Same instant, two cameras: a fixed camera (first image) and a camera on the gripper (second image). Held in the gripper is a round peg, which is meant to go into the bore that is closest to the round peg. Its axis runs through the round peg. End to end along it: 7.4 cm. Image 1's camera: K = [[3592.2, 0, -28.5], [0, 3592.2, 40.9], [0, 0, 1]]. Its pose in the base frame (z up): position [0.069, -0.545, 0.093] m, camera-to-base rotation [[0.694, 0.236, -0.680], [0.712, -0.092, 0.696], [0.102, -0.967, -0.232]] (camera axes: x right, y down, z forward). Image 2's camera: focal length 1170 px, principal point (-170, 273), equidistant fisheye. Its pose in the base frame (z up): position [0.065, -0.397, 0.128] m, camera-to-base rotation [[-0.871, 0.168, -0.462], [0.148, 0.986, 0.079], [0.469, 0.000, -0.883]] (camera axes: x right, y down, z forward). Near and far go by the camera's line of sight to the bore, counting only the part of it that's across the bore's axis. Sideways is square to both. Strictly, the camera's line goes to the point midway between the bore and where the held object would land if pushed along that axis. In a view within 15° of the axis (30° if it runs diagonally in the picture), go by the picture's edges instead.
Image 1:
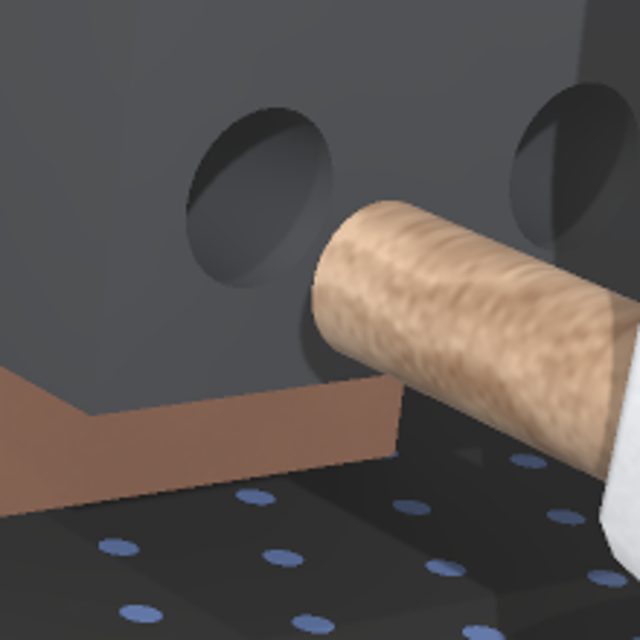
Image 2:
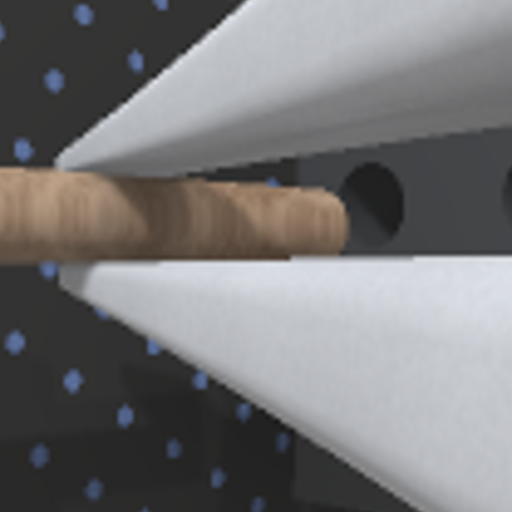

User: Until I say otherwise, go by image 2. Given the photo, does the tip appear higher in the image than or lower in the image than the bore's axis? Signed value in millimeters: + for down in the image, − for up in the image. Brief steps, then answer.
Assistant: Tip at (318, 227), bore at (370, 205)
Gap along the axis ≈ 7.6 mm
Pushed straight in, it lands at (353, 229)
Its miss has a component of 24.4 px down in the image
Scale that way ≈ 7.66 px/mm
Offset = 24.4 / 7.66 = 3.2 mm
Final answer: 3.2
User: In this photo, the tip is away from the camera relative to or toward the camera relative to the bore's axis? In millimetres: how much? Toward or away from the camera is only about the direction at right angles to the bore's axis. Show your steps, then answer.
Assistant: Image 2: tip at (318, 227), bore at (370, 205)
Image 1: tip at (375, 278), bore at (260, 198)
Let g be the gap along the axis, d the offset away from image 2's camera, and s the offset downward in image 2
s ≈ 3.2 mm
In image 2 it looks 6.6 mm out along the axis: 0.58 g + 0.81 d - 0.01 s = 6.6
In image 1 it looks 1.5 mm across the axis (down is positive): 0.95 d - 0.31 s = 1.5
Solving: g = 7.8 mm, d = 2.6 mm
Final answer: away, 2.6 mm
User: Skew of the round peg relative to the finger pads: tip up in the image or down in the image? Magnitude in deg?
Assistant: 0 deg
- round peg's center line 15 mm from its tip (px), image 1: (553, 360)
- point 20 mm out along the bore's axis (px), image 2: (273, 199)
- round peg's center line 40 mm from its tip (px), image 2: (83, 218)
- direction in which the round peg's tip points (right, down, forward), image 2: [0.88, 0.00, 0.47]
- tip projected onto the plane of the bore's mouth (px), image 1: (292, 240)
